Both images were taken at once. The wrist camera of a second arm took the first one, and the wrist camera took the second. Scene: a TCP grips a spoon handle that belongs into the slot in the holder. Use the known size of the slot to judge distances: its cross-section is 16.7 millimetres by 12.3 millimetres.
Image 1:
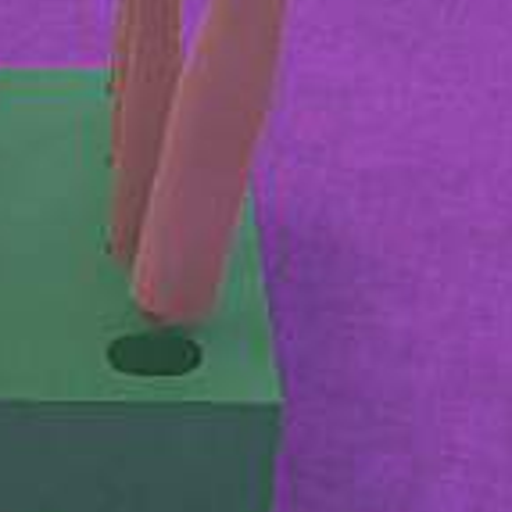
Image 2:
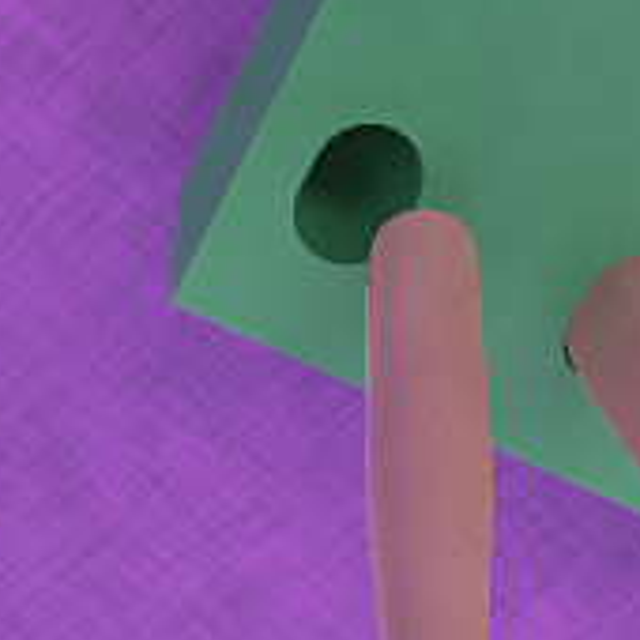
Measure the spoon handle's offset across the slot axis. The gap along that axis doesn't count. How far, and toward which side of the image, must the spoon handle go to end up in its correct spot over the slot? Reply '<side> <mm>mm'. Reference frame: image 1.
left 1.8mm
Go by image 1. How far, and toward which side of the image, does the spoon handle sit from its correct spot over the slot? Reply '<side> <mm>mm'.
right 1.8mm
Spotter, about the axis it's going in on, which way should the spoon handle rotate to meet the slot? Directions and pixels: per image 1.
Clockwise
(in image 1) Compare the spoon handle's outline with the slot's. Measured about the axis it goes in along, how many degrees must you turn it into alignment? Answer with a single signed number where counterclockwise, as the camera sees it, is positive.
-25 degrees
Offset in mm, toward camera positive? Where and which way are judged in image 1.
-9.0 mm
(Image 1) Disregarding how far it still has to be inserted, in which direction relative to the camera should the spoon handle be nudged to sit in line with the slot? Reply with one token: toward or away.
toward
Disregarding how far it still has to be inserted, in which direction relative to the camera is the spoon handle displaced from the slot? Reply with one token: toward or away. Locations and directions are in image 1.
away
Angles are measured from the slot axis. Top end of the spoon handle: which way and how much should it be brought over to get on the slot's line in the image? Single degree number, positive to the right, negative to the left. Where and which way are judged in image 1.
-10°
